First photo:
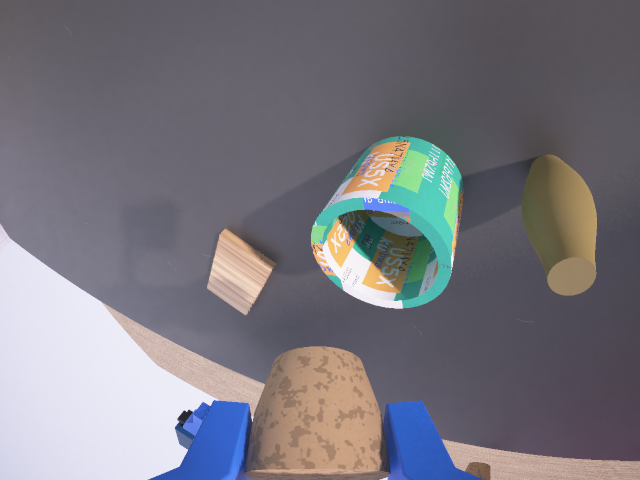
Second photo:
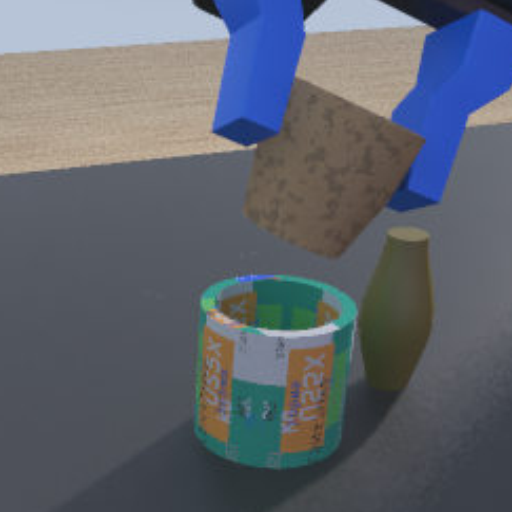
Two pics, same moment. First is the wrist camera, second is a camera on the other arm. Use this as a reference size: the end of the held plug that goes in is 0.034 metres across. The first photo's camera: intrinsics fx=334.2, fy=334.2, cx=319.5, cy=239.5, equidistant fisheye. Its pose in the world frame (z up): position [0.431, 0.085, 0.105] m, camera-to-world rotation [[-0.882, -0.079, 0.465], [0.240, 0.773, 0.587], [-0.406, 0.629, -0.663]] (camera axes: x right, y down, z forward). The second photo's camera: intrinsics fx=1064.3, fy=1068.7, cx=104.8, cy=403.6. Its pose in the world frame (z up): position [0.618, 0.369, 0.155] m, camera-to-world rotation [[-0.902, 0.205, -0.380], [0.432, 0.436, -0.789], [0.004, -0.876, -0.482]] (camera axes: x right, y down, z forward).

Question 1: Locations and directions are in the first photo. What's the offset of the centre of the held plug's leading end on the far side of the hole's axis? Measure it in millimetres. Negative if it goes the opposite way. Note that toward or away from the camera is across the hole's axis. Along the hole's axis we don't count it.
22.2
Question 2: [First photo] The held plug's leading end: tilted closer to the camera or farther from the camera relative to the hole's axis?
farther
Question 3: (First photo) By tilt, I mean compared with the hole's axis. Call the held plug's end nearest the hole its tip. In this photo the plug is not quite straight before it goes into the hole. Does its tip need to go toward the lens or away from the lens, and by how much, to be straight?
Toward the lens, 6°
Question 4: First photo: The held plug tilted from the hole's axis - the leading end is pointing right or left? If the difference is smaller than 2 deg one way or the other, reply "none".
left
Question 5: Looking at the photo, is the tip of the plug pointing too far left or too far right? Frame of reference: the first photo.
It's pointing too far left.
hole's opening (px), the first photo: (378, 260)
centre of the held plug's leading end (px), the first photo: (317, 367)
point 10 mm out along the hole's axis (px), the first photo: (367, 285)
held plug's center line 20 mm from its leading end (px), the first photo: (317, 433)
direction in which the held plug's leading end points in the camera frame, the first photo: [0.00, -0.67, 0.74]
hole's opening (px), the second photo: (278, 303)
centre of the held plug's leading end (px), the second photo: (290, 233)
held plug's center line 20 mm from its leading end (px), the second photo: (329, 156)
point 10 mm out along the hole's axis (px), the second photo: (281, 269)
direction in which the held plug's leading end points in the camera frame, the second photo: [-0.40, 0.85, 0.35]
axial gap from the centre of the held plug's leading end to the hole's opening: 27.9 mm
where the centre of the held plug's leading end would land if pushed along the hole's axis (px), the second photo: (281, 338)
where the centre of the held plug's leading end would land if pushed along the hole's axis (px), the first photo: (351, 298)
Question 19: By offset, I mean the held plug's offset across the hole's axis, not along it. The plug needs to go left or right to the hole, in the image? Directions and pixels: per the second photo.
Left
